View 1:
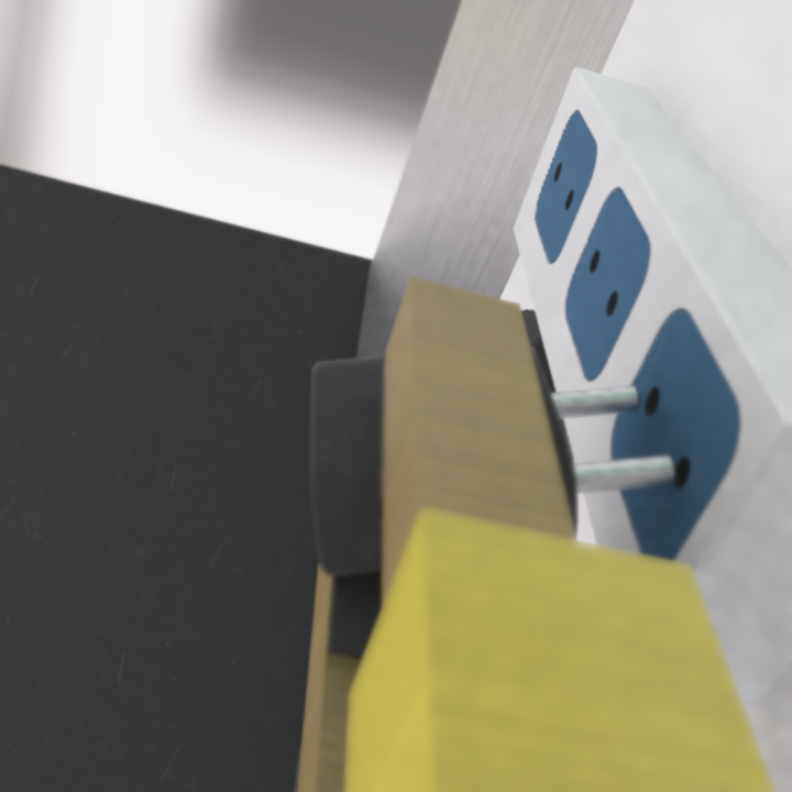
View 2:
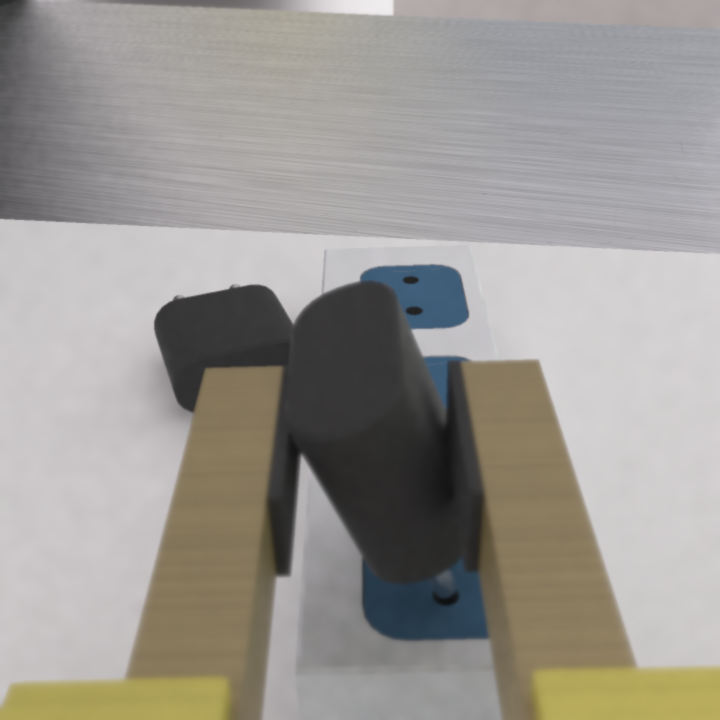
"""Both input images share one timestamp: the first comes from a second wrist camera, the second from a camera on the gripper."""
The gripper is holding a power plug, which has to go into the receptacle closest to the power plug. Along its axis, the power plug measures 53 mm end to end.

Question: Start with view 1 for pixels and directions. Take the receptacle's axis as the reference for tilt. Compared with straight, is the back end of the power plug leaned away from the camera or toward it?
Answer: Away from the camera
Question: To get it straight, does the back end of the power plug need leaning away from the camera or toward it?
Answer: Toward the camera
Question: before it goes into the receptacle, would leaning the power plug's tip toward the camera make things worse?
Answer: yes
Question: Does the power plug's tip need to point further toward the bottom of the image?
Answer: Yes
